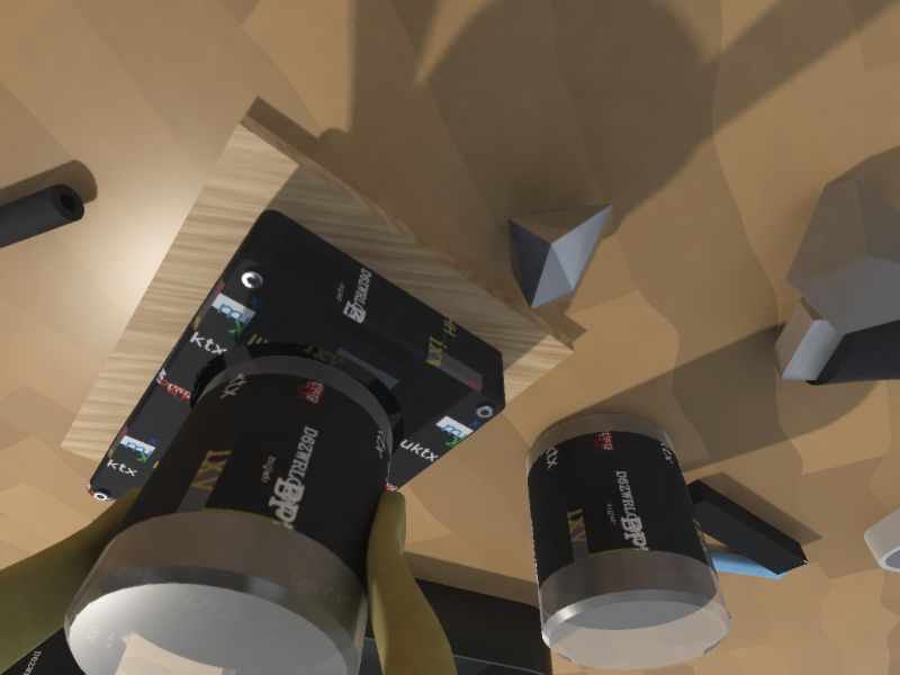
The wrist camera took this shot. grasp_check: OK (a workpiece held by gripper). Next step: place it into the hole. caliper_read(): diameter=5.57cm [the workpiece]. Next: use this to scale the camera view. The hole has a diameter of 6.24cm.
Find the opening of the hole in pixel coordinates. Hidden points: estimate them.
(298, 420)
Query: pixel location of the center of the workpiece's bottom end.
(297, 430)
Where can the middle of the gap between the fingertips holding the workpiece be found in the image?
(269, 511)
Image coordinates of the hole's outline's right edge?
(399, 444)
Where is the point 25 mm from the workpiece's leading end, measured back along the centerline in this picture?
(273, 497)
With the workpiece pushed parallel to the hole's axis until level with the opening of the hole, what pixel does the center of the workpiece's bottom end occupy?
(300, 419)
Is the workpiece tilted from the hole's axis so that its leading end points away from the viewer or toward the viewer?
away
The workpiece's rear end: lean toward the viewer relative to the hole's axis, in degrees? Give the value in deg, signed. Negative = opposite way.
8.6
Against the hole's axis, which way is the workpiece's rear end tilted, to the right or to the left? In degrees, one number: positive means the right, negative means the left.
-2.8
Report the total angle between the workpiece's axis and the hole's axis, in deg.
9.1
